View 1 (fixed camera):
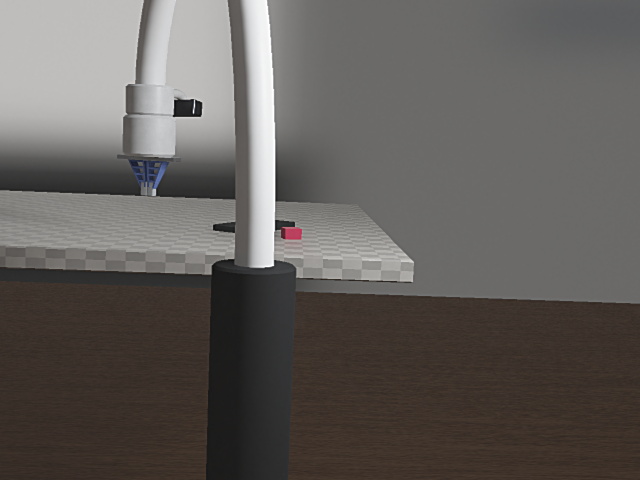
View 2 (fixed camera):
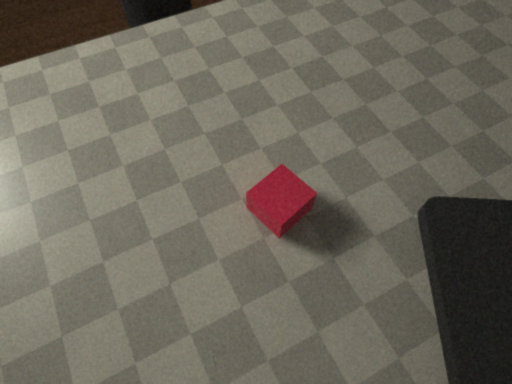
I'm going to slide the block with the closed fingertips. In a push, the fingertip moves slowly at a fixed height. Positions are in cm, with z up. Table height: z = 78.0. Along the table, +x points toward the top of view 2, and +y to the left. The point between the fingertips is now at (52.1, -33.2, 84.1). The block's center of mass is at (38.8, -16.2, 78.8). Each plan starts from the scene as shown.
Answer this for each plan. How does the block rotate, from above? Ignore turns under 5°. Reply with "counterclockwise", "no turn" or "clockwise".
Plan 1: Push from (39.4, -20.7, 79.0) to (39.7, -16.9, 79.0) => counterclockwise
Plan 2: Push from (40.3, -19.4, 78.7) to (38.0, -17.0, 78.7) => clockwise
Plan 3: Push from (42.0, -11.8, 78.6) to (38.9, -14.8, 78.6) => counterclockwise
